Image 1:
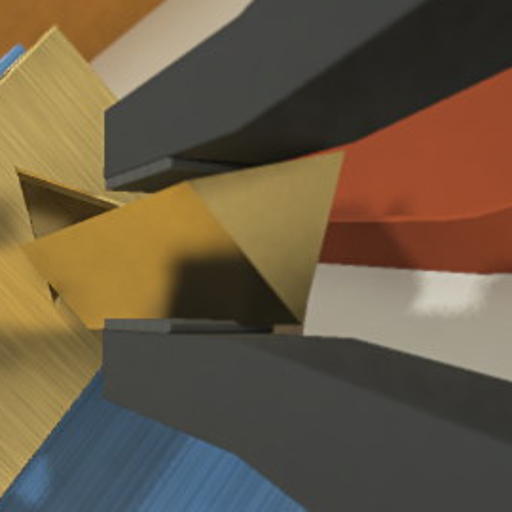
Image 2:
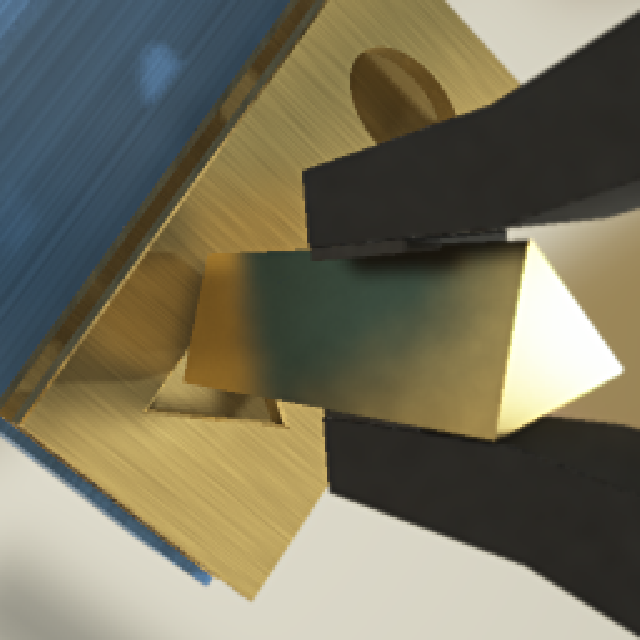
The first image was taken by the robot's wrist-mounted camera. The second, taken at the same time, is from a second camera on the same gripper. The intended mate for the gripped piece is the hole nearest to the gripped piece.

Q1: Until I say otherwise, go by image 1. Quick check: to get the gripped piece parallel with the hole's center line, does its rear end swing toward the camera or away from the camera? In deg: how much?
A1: Away, 7°
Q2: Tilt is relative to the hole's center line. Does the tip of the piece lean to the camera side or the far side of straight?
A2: It leans to the far side, by 7°.
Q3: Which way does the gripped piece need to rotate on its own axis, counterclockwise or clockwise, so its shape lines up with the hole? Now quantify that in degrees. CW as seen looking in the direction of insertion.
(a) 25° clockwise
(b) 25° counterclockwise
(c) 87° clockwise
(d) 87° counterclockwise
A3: a
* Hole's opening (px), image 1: (69, 226)
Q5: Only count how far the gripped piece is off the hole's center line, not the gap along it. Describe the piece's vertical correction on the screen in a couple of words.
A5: Move it up
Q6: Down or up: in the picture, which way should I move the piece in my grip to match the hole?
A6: up
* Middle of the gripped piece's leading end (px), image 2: (225, 325)
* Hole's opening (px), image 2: (225, 373)
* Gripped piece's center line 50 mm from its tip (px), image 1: (251, 225)
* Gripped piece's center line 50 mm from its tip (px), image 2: (510, 347)
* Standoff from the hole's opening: 1.4 mm
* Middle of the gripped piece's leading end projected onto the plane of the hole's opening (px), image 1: (71, 267)
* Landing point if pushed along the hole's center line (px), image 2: (220, 325)
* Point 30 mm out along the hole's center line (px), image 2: (344, 398)
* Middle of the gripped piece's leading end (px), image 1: (75, 267)
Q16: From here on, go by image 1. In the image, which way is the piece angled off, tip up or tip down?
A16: Tip down
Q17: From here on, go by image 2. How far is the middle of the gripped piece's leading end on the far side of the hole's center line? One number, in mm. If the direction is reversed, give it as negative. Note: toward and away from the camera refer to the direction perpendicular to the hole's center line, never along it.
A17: -2.1
